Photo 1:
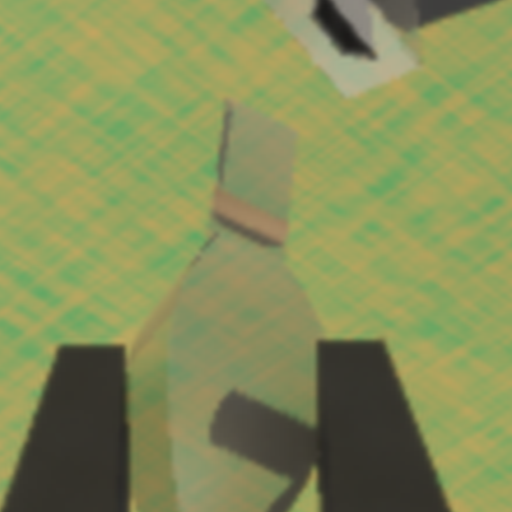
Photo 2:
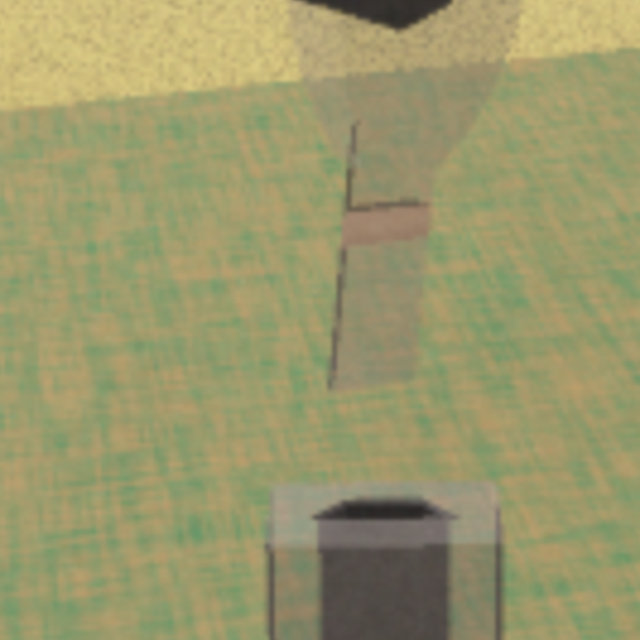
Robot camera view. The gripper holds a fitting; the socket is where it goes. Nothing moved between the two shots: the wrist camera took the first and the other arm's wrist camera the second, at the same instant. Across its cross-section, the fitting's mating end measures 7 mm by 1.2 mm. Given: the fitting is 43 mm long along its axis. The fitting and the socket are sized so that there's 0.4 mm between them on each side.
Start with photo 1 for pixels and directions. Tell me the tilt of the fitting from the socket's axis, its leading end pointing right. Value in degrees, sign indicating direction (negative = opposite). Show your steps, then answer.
Leading end at [259, 117]
30 mm back along its center line: [225, 394]
If it were straight, that would be at [259, 412]
The difference has a component of 34.0 px left
At about 13.5 px/mm, that's 34.0 / 13.5 = 2.5 mm
Its tail end leans asin(2.5 / 30) = 5° that way, so its leading end points right
Final answer: 5
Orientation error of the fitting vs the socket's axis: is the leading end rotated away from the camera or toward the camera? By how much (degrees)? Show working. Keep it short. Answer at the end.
Leading end at [259, 117]
30 mm back along its center line: [225, 394]
If it were straight, that would be at [259, 412]
The difference has a component of 16.2 px toward the camera
At about 8.54 px/mm, that's 16.2 / 8.54 = 1.9 mm
Its tail end leans asin(1.9 / 30) = 4° that way, so its leading end points away from the camera
Final answer: away, 4 deg
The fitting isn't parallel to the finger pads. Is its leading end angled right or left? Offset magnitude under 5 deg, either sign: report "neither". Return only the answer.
right
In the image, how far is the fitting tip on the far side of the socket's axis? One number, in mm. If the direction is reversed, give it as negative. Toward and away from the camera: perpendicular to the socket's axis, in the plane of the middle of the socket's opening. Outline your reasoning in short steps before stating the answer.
Photo 1: leading end at [259, 117], socket at [338, 30]
Photo 2: leading end at [367, 383], socket at [384, 508]
Let g be the gap along the axis, d the offset away from photo 1's camera, and s the offset to the right in photo 1
s ≈ -7.1 mm
In photo 1 it looks 7.2 mm out along the axis: 0.69 g + 0.73 d + 0.02 s = 7.2
In photo 2 it looks -1.1 mm across the axis (right is positive): -0.86 d - 0.5 s = -1.1
Solving: g = 4.9 mm, d = 5.4 mm
Final answer: 5.4
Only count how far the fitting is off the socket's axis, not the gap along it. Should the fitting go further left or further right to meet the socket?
right
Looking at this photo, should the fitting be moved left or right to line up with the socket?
It should be moved right.
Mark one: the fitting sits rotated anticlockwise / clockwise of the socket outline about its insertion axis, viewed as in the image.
anticlockwise
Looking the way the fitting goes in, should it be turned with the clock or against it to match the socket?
With it
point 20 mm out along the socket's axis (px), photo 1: [347, 206]
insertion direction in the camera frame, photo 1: [0.01, -0.57, 0.82]
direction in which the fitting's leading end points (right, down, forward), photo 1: [0.09, -0.52, 0.85]
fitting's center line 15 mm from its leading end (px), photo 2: [386, 185]
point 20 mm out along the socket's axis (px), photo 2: [382, 237]
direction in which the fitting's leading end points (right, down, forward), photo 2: [-0.09, 0.96, 0.27]
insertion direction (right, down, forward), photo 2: [0.01, 0.95, 0.31]
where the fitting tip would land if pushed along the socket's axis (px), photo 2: [368, 445]
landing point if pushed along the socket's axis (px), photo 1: [258, 77]
